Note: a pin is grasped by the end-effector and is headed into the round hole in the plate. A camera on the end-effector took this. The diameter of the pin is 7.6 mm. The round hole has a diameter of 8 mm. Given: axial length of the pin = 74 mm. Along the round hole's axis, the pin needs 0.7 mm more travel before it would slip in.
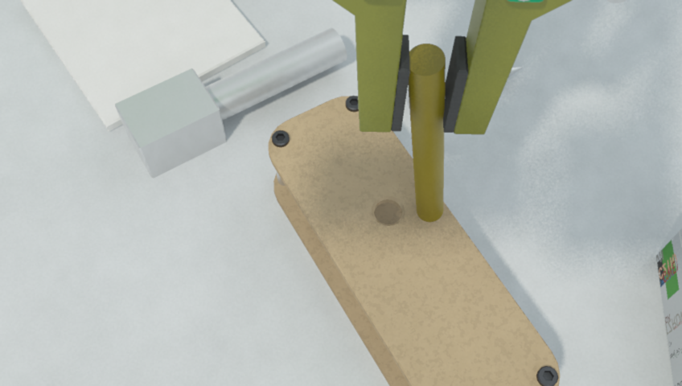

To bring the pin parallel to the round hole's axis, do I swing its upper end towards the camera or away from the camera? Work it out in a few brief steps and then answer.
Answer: If it were straight, the pin would be seen about 28° from end-on
It's seen about 23° from end-on
Its upper end leans 28 - 23 = 5° towards the camera, so its tip points away from the camera
=> Away
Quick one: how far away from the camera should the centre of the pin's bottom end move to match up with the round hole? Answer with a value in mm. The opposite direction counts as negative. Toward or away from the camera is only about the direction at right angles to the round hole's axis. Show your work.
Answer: Tip at (429, 209), round hole at (388, 210)
Gap along the axis ≈ 0.7 mm
Pushed straight in, it lands at (429, 210)
Its miss has a component of 7.9 px away from the camera
Scale that way ≈ 3.13 px/mm
Offset = 7.9 / 3.13 = 2.5 mm
=> -2.5
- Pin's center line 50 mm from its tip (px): (427, 121)
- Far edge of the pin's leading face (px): (432, 197)
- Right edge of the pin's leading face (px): (443, 211)
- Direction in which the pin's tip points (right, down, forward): [0.12, 0.42, 0.90]
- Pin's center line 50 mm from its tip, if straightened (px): (454, 109)
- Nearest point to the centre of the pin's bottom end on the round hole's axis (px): (388, 209)
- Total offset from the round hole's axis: 11.8 mm
